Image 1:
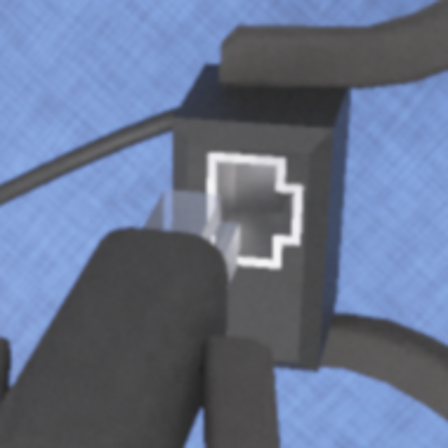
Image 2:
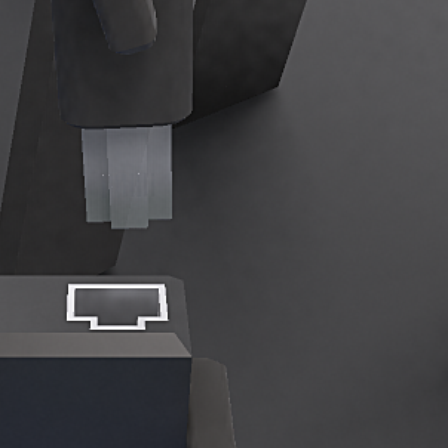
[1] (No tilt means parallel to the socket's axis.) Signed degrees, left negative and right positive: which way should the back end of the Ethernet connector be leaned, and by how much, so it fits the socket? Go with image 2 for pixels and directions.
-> +3°
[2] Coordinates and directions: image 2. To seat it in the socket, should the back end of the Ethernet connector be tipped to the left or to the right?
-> right
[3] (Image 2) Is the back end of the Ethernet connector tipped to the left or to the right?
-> left
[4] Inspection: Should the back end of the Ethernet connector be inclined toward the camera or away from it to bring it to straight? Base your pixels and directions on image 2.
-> The back end should be inclined 2° toward the camera.
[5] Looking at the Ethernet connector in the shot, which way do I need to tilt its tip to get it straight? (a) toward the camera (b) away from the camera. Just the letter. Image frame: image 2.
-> b
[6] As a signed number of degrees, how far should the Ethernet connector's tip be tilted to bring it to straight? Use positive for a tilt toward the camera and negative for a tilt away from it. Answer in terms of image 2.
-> -2°
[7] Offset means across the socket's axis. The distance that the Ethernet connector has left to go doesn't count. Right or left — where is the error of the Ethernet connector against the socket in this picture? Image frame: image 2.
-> Right
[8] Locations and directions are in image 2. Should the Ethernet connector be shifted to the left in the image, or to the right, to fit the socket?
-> It should be shifted to the left.
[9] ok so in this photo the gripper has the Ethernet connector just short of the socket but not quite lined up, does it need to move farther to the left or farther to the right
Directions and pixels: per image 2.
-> farther to the left
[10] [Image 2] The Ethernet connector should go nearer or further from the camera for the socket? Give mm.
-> Nearer, 4.1 mm.
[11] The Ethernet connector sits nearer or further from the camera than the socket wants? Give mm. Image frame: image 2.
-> Further, 4.1 mm.
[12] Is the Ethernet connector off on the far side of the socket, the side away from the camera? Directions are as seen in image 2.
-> Yes
